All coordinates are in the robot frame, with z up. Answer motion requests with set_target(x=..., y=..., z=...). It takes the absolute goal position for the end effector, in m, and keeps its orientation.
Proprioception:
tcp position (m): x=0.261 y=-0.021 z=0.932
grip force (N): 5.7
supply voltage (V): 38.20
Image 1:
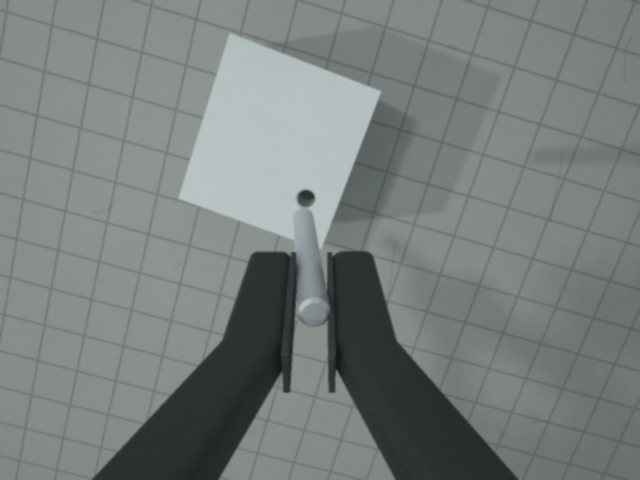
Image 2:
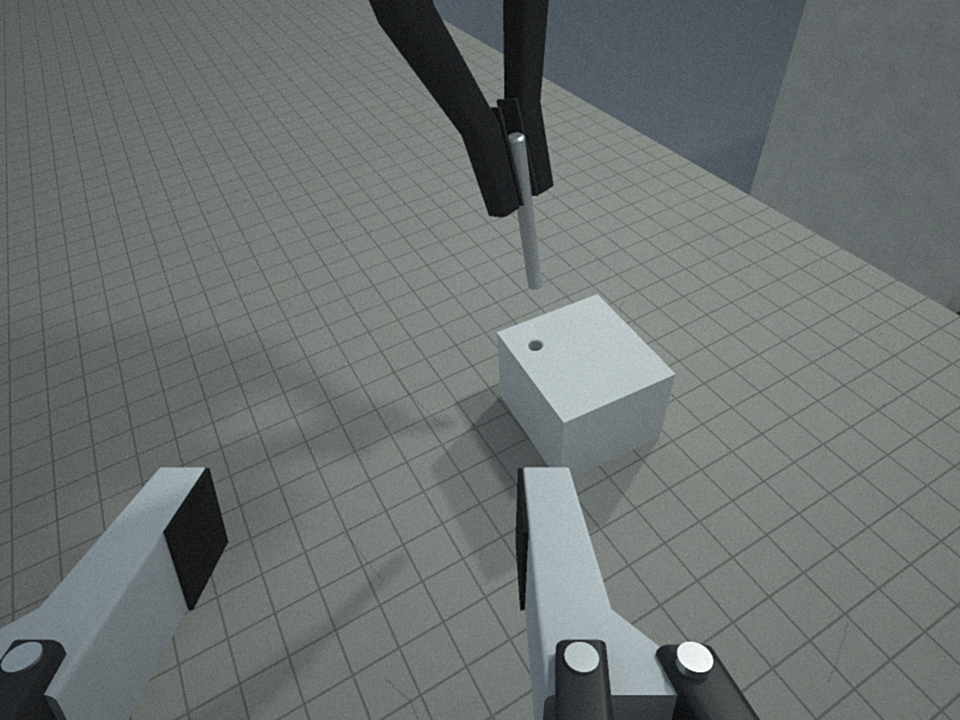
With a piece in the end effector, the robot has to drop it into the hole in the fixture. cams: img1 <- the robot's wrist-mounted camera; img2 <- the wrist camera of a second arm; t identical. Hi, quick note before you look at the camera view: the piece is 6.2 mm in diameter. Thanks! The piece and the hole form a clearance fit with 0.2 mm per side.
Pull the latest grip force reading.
5.7 N
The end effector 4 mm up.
set_target(x=0.261, y=-0.021, z=0.936)
